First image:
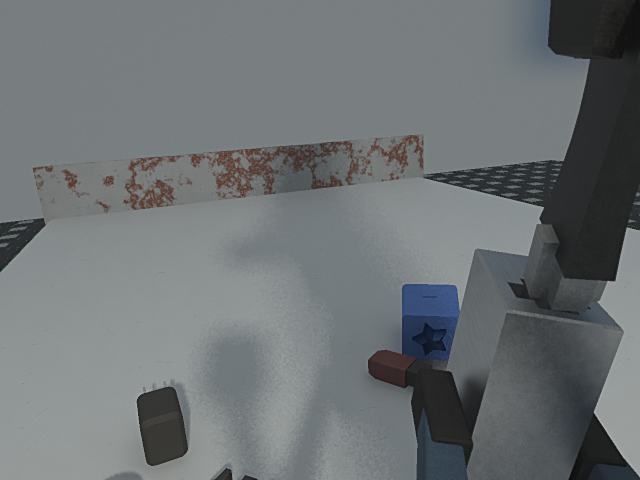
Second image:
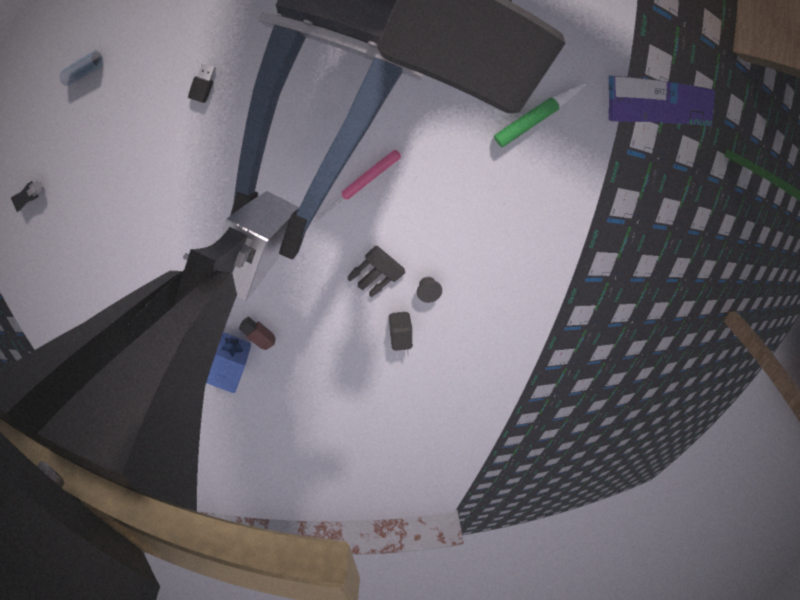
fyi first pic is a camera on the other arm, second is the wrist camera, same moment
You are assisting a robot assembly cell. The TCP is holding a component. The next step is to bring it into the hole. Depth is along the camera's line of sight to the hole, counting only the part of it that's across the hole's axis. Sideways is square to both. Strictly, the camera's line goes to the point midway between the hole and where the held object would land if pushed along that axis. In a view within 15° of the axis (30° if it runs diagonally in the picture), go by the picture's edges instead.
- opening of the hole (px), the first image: x=547, y=295
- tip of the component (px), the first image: x=559, y=289
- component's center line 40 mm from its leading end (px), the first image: x=618, y=110
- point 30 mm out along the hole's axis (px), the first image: x=588, y=162
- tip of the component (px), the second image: x=236, y=247
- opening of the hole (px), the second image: x=239, y=249
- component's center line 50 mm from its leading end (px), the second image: x=200, y=278
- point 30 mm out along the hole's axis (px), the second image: x=209, y=280
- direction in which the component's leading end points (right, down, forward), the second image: [-0.21, -0.34, 0.92]
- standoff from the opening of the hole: 0.0024 m
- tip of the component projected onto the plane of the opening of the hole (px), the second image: x=238, y=245
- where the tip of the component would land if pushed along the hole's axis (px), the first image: x=556, y=299
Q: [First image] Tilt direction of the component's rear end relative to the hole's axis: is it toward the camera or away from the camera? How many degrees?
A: toward, 18°
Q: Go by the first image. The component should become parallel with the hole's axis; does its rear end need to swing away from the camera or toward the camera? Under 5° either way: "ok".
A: away
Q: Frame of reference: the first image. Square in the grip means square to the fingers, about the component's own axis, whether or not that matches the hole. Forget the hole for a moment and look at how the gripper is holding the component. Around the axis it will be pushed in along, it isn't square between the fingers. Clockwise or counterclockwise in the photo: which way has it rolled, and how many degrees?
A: clockwise, 27 degrees
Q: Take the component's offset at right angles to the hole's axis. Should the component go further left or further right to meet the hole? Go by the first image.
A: left
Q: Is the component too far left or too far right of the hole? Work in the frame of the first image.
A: right
